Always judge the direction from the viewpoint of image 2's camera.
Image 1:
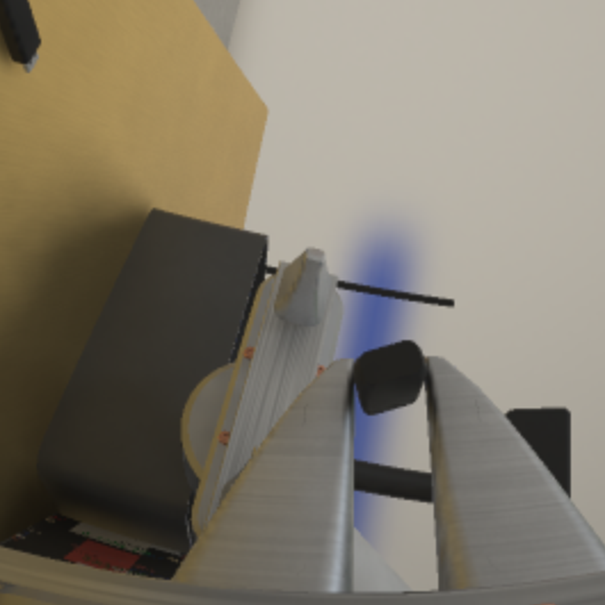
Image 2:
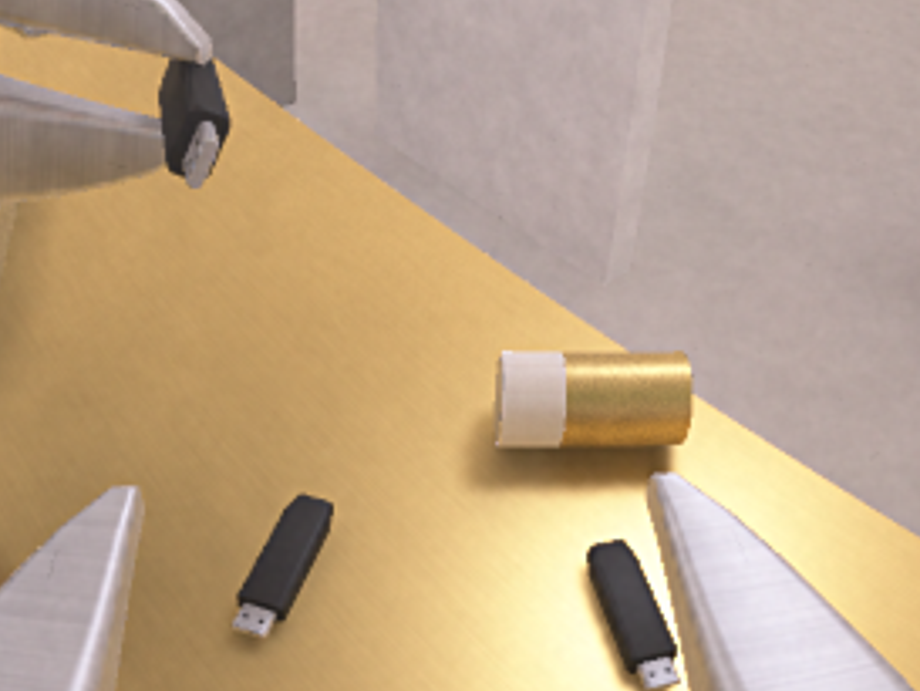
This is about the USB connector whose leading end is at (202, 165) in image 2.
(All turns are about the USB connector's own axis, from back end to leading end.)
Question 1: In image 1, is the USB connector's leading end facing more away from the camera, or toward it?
away
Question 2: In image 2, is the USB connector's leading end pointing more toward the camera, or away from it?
toward
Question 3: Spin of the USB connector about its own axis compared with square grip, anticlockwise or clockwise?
clockwise
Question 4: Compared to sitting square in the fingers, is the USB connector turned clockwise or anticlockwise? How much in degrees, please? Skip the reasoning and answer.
16.1 degrees clockwise
